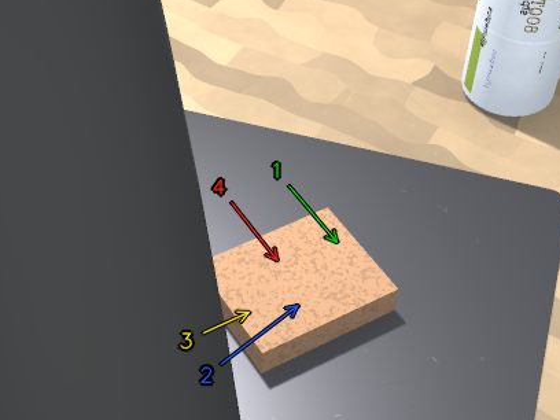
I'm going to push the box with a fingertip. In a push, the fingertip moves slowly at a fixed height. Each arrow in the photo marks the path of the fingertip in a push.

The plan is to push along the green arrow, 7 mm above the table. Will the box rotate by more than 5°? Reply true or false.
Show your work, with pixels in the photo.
The push goes from (289, 185) to (336, 242).
In the photo, it goes mostly down.
The center of mass is at (295, 286).
The push's line passes right of the center of mass.
Pushing down, right of the center of mass, turns it clockwise.
Answer: true
